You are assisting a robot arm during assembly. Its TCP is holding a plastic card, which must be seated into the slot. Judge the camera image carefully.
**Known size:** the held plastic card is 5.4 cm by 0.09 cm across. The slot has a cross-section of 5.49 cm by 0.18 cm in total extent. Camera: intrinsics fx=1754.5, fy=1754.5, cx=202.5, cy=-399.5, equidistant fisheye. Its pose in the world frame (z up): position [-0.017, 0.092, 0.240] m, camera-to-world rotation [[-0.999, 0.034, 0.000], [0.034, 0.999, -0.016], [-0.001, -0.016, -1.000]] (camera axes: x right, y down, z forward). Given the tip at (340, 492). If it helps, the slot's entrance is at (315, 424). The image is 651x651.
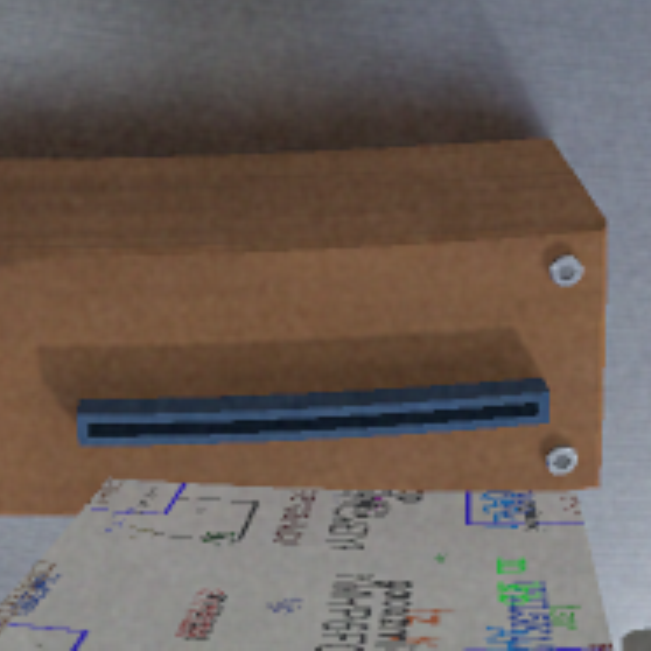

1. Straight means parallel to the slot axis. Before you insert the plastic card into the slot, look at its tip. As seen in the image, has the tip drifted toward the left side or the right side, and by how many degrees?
The right side, 6.4 degrees

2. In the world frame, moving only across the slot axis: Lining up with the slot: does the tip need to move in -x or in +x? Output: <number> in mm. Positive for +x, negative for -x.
2.1

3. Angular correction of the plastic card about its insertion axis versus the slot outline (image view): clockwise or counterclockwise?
counterclockwise

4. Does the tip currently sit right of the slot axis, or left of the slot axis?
Right

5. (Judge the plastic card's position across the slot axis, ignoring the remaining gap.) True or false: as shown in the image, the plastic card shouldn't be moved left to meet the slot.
False

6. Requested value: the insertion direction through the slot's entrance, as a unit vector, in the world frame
[0.00, 0.00, -1.00]

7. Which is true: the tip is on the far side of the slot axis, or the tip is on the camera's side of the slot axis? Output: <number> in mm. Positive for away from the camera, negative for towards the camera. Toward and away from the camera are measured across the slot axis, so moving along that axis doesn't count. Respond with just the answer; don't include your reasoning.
3.3

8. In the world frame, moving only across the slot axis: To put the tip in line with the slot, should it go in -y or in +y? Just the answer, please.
-y

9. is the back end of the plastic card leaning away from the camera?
no

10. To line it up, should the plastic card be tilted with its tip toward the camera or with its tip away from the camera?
Tilt it 14.3° with its tip toward the camera.

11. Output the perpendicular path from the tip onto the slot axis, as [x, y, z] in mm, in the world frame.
[2.1, -3.1, 0.0]

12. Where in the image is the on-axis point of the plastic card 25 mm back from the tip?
(322, 553)

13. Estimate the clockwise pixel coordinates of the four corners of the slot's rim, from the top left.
(91, 424), (535, 402), (535, 415), (92, 437)

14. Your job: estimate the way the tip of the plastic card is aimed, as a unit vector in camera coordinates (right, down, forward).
[0.15, 0.24, 0.96]

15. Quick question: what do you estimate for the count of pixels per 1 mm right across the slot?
8.3

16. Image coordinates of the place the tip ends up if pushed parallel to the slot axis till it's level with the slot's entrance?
(333, 444)
